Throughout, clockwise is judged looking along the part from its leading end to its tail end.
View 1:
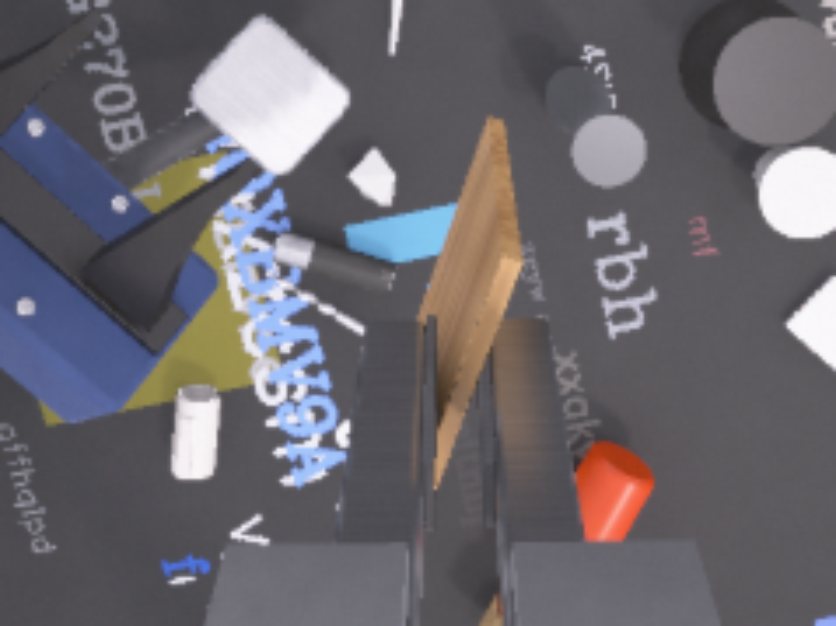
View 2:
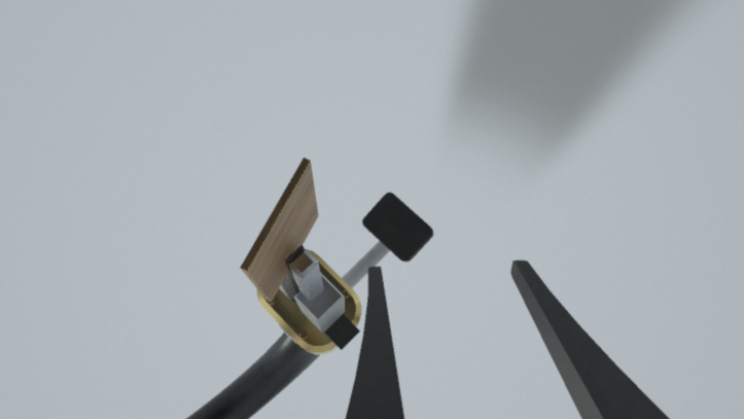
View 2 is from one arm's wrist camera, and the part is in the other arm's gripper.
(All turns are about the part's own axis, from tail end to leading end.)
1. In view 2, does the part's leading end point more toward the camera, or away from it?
Toward
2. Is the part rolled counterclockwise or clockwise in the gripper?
Counterclockwise
